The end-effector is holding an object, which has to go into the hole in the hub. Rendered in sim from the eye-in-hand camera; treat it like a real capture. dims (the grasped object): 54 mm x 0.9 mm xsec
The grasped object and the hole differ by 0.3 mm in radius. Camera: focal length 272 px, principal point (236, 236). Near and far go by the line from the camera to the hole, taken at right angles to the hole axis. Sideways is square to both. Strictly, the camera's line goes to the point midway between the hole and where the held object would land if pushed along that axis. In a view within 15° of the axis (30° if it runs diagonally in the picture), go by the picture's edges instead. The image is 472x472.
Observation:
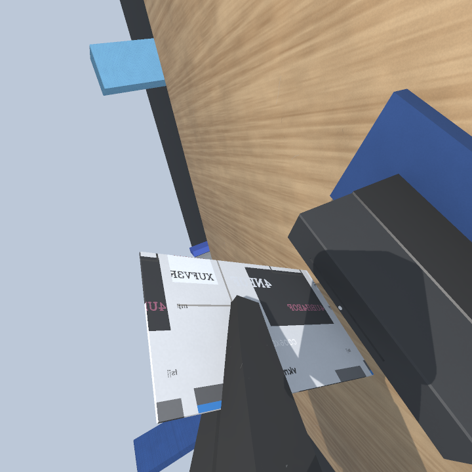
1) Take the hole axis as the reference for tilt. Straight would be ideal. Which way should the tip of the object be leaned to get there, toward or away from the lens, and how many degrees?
Toward the lens, 26°

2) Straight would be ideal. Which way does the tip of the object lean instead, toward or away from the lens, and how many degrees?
Away from the lens, 26°

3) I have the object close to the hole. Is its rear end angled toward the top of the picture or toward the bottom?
Top

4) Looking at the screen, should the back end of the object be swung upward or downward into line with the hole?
downward

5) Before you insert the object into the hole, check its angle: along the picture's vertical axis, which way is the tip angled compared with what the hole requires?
Down

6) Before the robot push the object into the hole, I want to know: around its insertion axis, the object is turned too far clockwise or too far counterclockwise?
Too far counterclockwise

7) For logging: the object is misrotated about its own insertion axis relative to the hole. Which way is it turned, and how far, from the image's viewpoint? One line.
counterclockwise 12 degrees

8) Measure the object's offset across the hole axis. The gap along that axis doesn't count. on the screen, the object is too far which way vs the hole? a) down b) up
a

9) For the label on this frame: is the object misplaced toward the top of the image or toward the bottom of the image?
Bottom

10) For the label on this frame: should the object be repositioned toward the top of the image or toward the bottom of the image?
Top
